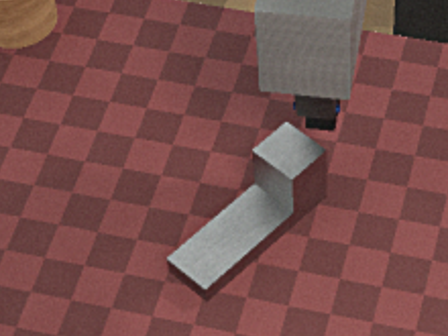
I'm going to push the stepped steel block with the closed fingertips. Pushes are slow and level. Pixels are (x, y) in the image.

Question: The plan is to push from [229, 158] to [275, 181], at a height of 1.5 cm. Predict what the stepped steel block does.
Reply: It slides, and turns clockwise by about 20° (seen from above).
